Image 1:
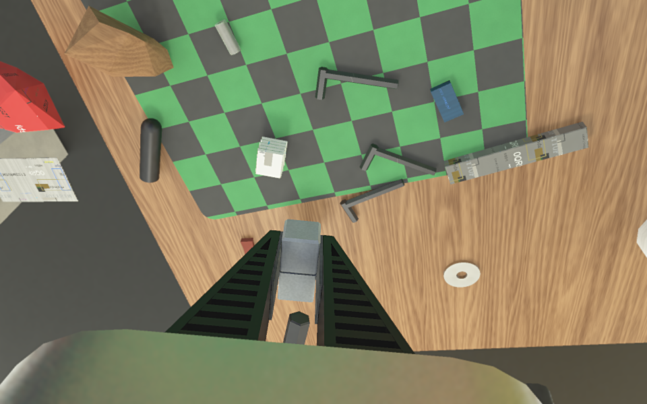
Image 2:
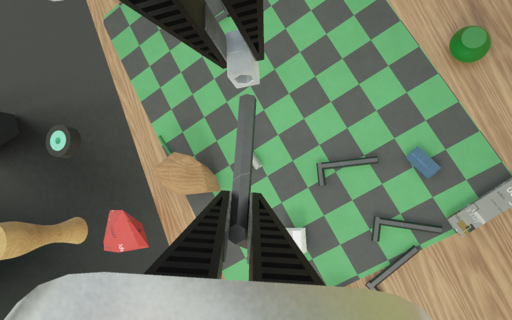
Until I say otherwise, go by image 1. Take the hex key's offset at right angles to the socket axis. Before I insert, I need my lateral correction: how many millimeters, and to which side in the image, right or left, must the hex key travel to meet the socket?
2.2 mm, left
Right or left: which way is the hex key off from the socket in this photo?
It's off to the right.
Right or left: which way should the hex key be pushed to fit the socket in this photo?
It should be pushed to the left.
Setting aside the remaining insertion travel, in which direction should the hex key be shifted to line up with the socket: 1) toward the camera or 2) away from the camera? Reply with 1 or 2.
2
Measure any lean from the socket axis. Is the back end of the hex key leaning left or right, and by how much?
Left, 6°
